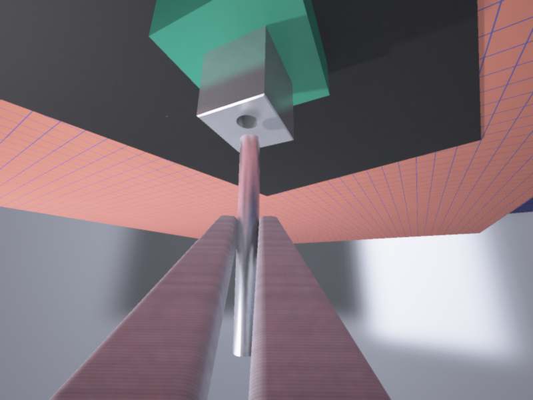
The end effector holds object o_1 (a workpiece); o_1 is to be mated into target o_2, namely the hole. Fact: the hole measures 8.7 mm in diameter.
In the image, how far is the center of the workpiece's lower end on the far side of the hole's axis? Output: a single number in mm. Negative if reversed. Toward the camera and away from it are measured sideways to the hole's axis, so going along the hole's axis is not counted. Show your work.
Leading end at (250, 139), hole at (247, 122)
Gap along the axis ≈ 5.8 mm
Pushed straight in, it lands at (250, 127)
Its miss has a component of 4.7 px away from the camera
Scale that way ≈ 1.5 px/mm
Offset = 4.7 / 1.5 = 3.1 mm
Answer: 3.1
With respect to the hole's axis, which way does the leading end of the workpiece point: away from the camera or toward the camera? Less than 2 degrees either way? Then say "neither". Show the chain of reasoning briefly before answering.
If it were straight, the workpiece would be seen about 58° from end-on
It's seen about 59° from end-on
Its rear end leans 59 - 58 = 1° away from the camera, so its leading end points toward the camera
Answer: neither
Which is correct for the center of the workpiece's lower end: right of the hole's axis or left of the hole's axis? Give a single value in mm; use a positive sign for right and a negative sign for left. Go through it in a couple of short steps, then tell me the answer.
Leading end at (250, 139), hole at (247, 122)
Gap along the axis ≈ 5.8 mm
Pushed straight in, it lands at (250, 127)
Its miss has a component of 3.5 px right
Scale that way ≈ 2.5 px/mm
Offset = 3.5 / 2.5 = 1.4 mm
Answer: 1.4
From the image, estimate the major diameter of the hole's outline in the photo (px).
22 px
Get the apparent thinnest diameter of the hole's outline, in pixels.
13 px
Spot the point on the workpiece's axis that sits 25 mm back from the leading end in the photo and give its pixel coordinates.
(248, 199)
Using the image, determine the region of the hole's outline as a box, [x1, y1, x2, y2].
[236, 115, 258, 128]
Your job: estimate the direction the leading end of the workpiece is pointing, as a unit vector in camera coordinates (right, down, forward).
[0.00, -0.96, 0.28]
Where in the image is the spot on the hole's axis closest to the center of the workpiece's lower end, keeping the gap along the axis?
(246, 134)
